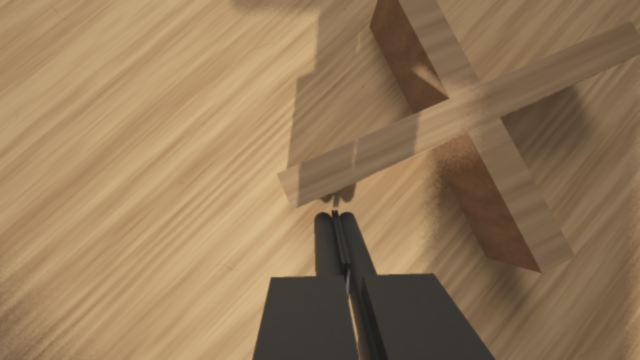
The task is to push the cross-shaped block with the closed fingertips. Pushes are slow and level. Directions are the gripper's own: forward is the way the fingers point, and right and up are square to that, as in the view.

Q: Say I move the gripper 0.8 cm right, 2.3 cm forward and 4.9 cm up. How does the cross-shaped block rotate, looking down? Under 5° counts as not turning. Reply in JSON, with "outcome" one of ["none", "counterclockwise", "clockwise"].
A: {"outcome": "clockwise"}

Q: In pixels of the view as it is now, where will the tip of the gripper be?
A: [348, 108]

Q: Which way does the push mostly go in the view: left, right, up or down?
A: up

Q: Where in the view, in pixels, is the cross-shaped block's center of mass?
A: [453, 120]

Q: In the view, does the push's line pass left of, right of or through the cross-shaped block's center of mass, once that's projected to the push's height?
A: Left of it
